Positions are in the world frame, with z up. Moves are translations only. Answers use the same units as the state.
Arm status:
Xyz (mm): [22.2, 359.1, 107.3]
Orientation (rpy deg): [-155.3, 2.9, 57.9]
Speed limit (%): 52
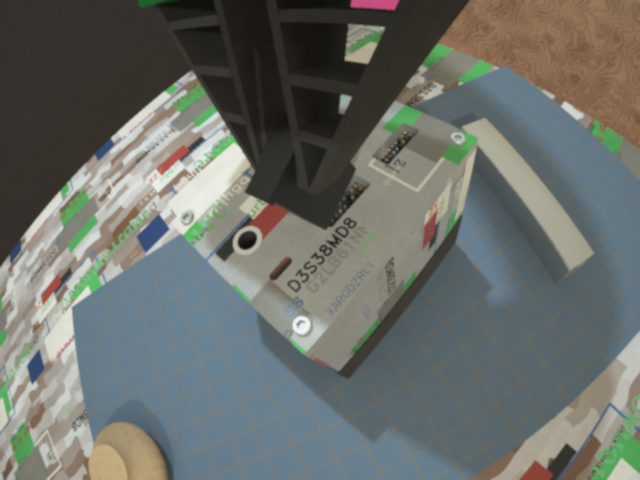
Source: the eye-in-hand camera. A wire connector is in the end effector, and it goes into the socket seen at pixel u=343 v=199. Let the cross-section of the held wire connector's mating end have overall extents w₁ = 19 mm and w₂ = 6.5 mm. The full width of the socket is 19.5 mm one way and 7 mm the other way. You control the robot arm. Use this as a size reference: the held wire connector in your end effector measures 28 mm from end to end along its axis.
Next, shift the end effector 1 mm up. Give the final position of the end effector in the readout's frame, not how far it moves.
[22.2, 359.1, 108.3]
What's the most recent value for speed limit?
52%
